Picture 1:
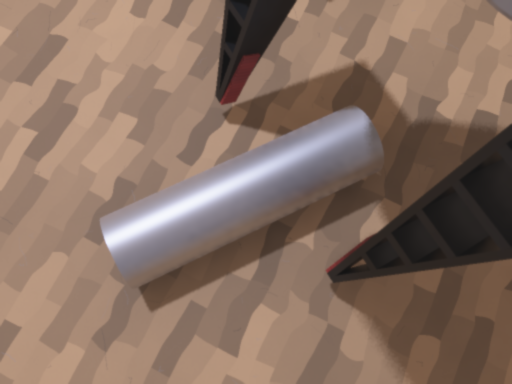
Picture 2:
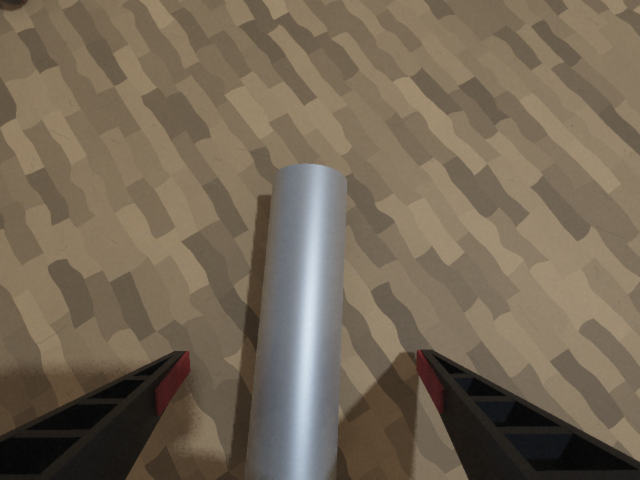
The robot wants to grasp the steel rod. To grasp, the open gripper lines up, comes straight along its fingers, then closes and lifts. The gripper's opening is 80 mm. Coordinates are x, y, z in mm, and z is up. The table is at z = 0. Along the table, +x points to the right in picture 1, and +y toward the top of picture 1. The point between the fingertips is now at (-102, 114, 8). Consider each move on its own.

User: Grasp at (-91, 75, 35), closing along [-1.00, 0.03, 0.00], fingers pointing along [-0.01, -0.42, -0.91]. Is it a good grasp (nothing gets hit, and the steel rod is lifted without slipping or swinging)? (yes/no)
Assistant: no

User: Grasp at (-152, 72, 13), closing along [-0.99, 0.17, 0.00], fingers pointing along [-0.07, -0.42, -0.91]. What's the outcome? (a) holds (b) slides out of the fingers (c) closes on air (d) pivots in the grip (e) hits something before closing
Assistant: b

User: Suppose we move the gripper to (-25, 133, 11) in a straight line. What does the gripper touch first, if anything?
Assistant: Nothing

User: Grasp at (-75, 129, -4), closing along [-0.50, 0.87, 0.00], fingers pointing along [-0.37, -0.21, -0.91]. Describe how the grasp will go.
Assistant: A finger hits the table on the way in.

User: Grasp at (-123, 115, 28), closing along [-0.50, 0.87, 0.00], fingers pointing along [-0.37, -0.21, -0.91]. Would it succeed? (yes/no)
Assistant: no

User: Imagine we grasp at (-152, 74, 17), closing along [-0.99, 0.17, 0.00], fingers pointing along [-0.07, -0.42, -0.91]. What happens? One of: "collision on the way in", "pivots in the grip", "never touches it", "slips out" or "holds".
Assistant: slips out
